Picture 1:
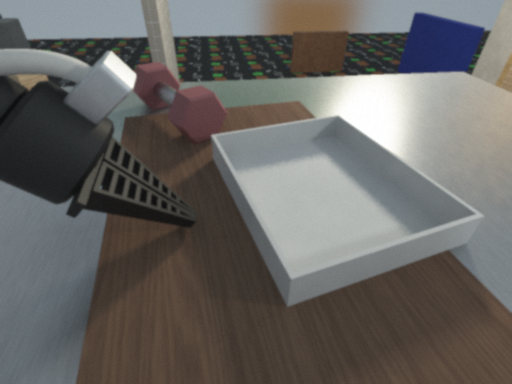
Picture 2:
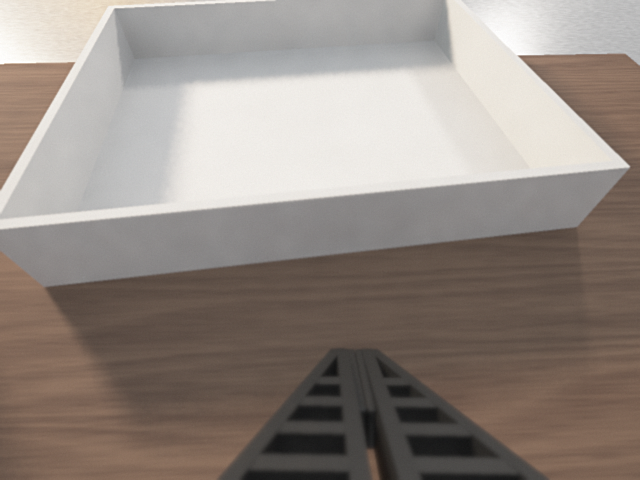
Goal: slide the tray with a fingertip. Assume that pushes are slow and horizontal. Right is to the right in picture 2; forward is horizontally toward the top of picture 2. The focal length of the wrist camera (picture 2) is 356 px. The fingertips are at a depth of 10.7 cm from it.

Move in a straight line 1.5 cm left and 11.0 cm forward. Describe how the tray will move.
It slides along with almost no turn.

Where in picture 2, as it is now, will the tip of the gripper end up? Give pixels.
[309, 139]

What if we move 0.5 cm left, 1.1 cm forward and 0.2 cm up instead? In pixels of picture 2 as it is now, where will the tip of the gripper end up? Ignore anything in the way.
[336, 326]

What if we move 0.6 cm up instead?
[355, 357]

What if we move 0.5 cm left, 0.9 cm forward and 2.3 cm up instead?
[341, 300]
